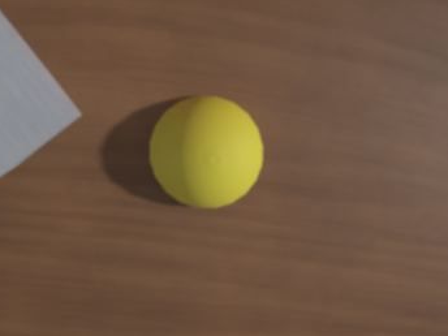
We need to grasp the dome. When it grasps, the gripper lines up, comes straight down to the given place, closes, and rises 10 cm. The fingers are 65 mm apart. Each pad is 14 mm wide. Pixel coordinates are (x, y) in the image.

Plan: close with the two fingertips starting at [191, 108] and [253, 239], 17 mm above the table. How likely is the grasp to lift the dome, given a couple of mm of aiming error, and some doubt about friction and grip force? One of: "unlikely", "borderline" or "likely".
unlikely
